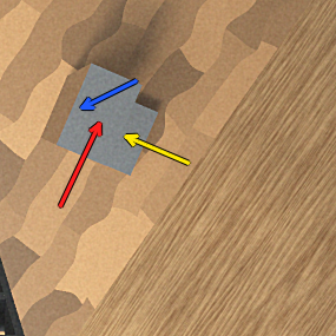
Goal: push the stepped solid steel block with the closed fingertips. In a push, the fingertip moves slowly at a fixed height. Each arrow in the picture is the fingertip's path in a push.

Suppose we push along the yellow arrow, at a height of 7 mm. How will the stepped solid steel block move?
It slides along with almost no turn.
